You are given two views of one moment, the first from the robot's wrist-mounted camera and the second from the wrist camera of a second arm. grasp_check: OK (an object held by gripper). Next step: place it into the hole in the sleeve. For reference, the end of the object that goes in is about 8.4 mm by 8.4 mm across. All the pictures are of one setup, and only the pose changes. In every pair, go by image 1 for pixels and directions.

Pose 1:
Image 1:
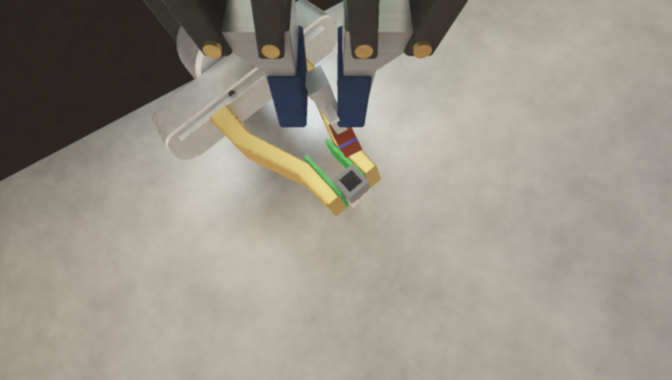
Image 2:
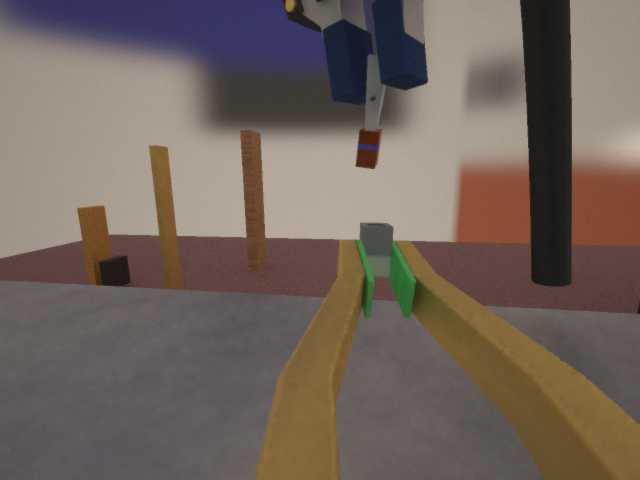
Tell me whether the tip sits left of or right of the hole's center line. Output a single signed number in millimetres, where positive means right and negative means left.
+4.3
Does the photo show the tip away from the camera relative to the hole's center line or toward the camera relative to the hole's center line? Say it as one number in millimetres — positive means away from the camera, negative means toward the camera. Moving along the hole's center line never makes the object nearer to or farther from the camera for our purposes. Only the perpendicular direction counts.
+6.1
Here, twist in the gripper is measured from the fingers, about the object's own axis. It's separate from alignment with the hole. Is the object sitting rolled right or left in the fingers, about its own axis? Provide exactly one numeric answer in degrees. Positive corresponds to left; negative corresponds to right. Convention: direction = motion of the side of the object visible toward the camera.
-19
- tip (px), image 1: [351, 147]
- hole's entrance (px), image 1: [350, 180]

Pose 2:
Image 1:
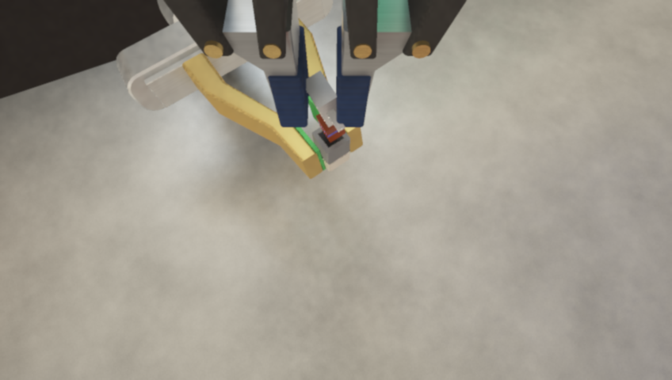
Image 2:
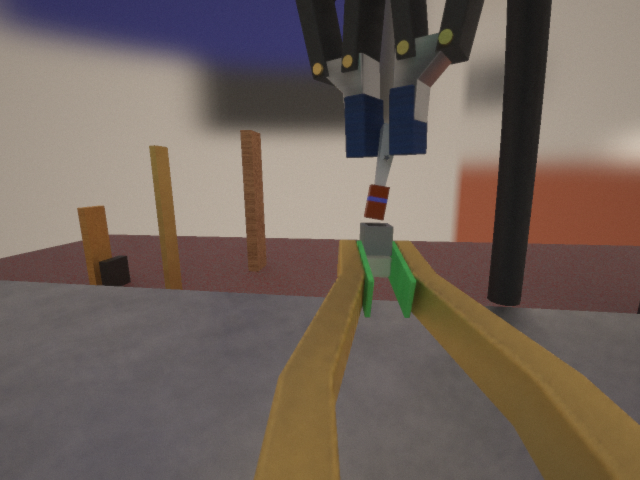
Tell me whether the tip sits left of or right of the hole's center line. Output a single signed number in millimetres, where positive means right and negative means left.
+1.3
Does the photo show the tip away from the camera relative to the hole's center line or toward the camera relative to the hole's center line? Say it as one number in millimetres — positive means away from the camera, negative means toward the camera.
+1.0
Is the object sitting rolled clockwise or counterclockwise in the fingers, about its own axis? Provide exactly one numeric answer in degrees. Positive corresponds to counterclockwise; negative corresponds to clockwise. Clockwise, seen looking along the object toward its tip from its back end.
+31
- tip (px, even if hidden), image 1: [333, 130]
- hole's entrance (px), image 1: [330, 135]

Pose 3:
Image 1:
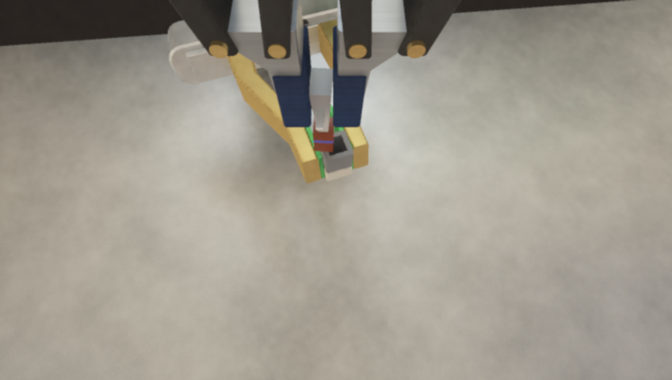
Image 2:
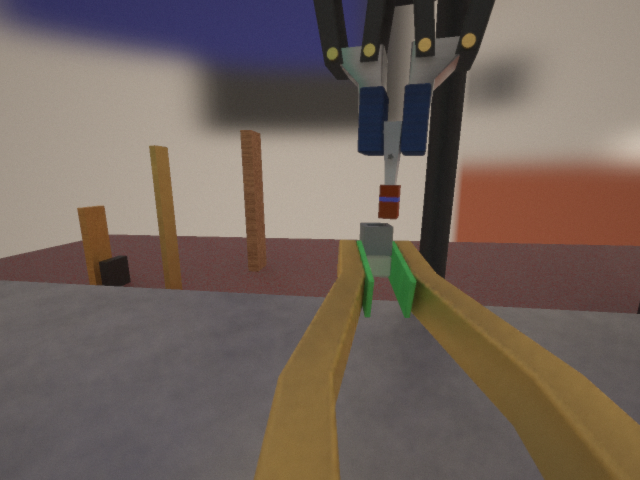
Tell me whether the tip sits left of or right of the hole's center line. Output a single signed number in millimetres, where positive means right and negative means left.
-5.3
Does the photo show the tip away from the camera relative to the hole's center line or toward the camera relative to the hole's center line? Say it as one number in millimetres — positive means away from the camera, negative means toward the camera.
-1.2
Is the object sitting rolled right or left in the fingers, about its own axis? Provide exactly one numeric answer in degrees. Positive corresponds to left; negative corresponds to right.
+3
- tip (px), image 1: [324, 143]
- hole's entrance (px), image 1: [335, 145]

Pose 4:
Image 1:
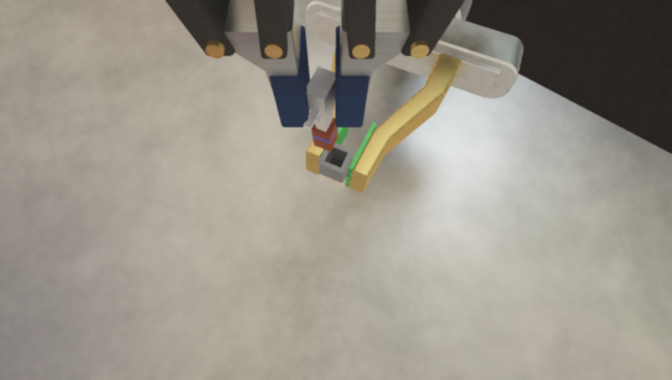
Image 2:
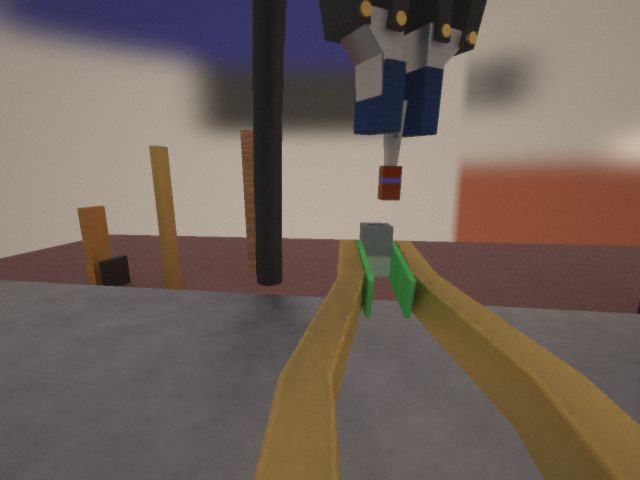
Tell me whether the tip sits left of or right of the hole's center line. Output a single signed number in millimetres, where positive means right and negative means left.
-4.3
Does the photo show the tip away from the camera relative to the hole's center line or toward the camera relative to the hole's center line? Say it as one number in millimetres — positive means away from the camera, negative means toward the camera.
+2.4
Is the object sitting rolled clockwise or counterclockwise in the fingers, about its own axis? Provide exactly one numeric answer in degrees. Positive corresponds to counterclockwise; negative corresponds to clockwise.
-24
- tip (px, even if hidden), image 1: [326, 141]
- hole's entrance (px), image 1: [336, 156]

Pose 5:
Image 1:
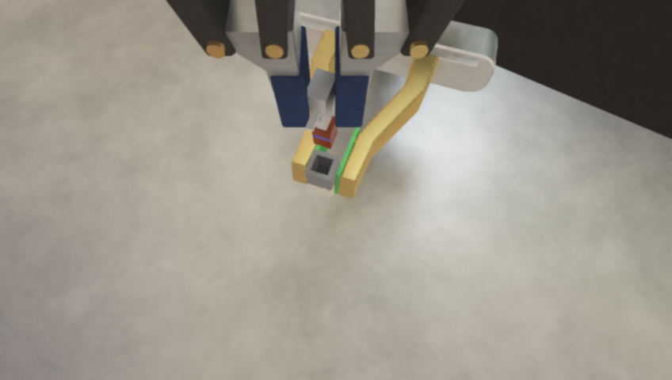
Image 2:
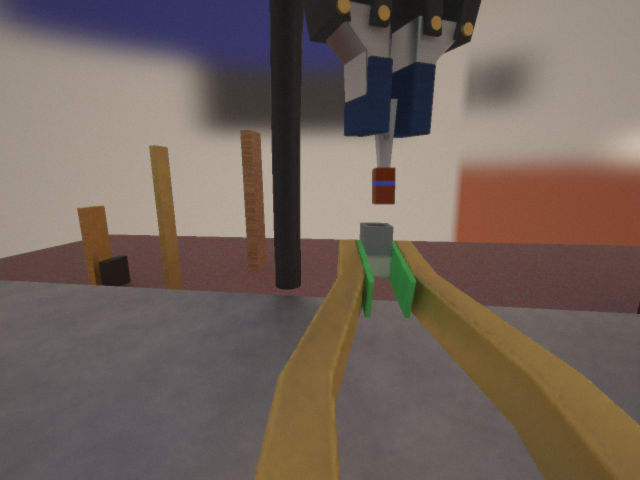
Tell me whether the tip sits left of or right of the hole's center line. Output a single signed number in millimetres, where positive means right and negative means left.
+3.0
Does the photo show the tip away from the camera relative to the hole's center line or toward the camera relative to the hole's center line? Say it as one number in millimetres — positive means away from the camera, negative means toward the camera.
+7.8
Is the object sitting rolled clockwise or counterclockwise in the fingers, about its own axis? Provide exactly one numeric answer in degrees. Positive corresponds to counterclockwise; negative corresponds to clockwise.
-20
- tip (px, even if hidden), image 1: [325, 138]
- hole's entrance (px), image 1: [322, 164]

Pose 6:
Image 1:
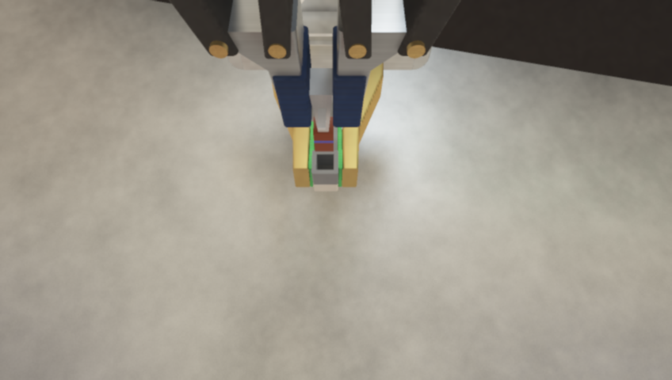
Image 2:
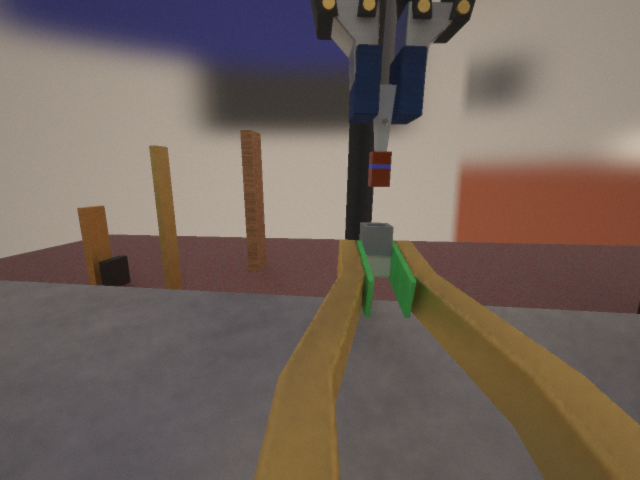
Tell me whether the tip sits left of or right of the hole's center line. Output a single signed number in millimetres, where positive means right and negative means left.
0.0
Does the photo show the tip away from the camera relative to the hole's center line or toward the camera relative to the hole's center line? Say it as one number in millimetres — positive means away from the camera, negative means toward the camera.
0.0
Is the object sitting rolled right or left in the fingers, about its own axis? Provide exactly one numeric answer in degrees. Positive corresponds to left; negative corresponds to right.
0
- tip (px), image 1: [324, 143]
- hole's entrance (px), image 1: [325, 161]
